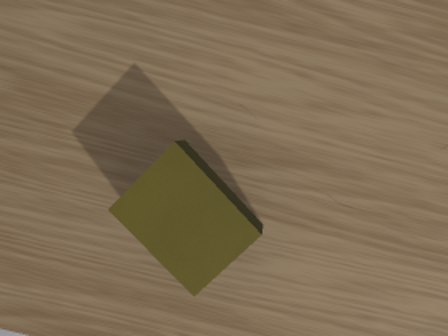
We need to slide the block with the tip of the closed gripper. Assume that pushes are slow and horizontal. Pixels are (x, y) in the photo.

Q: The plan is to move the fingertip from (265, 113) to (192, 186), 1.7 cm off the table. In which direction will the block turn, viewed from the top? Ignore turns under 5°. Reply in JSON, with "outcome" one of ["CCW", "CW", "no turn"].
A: {"outcome": "CCW"}
